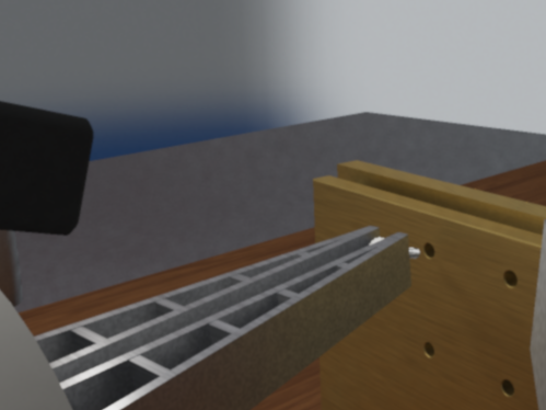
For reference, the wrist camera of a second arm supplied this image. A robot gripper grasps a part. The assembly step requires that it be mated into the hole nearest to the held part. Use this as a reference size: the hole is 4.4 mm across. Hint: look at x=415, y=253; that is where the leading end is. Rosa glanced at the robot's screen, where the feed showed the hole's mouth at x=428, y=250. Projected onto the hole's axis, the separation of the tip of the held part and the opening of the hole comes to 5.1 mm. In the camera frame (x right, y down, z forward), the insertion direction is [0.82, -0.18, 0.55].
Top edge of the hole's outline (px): x=426, y=243
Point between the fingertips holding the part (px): x=390, y=255
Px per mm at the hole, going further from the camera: 2.2
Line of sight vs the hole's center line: 50 degrees
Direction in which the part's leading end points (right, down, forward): [0.55, 0.08, 0.83]
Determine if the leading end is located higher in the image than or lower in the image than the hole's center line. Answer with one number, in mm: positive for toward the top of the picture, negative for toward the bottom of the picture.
0.3
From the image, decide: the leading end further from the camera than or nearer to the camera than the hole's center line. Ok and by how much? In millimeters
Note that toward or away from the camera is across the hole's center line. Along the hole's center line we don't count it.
0.1 mm nearer
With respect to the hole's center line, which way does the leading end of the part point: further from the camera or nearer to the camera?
Further
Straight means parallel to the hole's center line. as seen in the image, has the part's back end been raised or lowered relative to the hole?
it's been raised.
